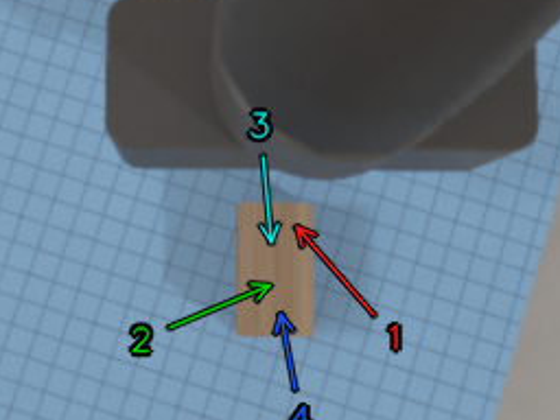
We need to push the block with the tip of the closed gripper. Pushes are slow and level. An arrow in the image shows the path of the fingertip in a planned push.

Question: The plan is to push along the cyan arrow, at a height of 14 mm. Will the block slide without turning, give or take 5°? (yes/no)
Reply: yes
